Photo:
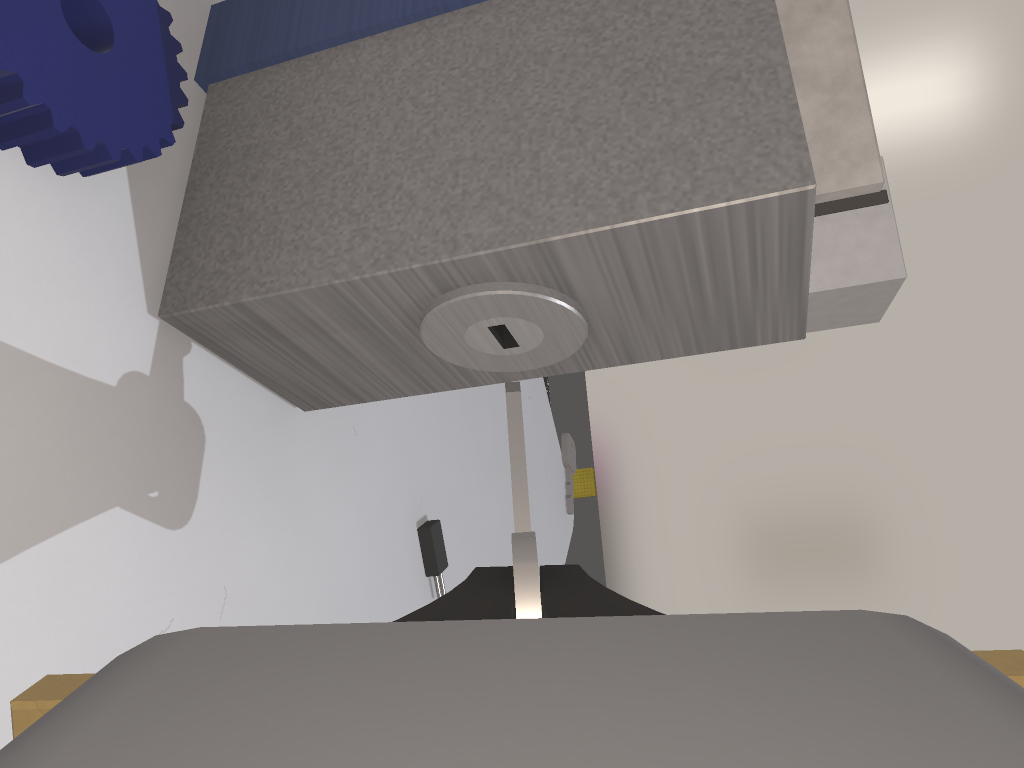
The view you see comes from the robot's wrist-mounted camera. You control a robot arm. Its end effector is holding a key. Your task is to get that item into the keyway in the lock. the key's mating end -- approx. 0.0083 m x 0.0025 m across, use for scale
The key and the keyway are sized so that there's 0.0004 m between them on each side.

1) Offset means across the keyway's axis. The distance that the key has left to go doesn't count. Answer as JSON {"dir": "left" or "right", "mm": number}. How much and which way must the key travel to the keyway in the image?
{"dir": "left", "mm": 1.4}
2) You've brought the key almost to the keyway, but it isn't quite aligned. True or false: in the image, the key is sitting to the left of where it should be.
False
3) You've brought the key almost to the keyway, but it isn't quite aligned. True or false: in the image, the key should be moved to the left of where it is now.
True
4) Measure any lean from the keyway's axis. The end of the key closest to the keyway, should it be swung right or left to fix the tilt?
It should be swung right.
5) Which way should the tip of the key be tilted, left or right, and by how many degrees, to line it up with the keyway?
Right, 3 degrees
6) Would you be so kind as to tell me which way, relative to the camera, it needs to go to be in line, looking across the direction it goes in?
Away from the camera
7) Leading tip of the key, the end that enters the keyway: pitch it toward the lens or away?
Away
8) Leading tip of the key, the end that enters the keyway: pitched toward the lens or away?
Toward the lens
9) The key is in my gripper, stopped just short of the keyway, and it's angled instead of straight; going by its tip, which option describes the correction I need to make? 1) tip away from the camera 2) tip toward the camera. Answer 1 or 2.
1
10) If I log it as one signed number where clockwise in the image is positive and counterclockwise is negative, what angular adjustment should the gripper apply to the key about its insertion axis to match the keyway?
-17°
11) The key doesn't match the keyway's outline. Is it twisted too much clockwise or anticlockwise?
clockwise
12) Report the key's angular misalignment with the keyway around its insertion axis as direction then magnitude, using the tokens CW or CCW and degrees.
CW 17
